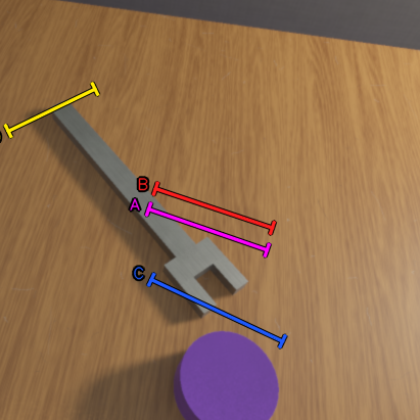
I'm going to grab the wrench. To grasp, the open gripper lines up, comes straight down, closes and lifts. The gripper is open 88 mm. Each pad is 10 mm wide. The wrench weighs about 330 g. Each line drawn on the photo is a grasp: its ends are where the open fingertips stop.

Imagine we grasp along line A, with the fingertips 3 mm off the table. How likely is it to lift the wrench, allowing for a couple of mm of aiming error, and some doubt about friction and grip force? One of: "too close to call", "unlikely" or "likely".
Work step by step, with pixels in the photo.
Open fingertips: (148, 209) and (266, 250)
Way in: a finger hits the wrench at (145, 207).
Answer: unlikely
